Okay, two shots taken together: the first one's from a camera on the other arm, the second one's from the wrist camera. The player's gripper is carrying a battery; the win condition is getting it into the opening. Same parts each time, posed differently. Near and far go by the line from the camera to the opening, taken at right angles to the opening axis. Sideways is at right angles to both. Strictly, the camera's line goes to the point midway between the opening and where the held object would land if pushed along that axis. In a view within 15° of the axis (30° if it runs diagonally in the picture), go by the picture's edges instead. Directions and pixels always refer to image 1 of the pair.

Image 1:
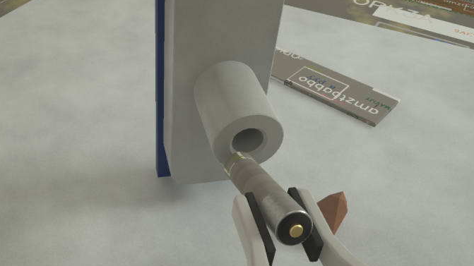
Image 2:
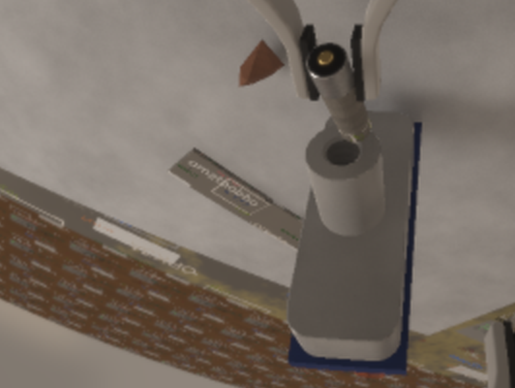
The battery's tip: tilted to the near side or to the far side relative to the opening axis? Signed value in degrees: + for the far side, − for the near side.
19.1

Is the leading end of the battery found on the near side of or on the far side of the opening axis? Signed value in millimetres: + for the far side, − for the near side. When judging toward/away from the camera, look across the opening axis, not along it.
5.4
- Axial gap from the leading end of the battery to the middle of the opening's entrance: 2.9 mm

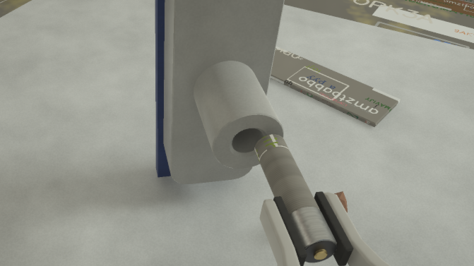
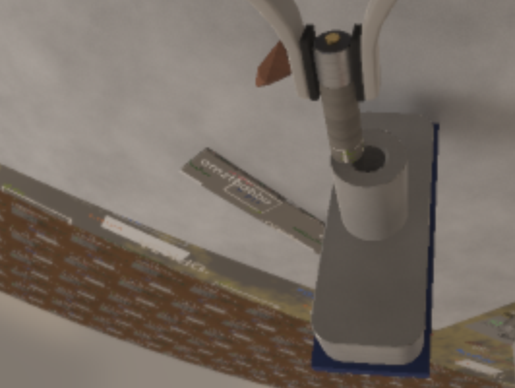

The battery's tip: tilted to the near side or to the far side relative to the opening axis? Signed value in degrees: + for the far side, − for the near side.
0.5

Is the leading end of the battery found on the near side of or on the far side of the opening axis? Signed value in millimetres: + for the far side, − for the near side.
3.1
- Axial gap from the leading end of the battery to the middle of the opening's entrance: 2.0 mm
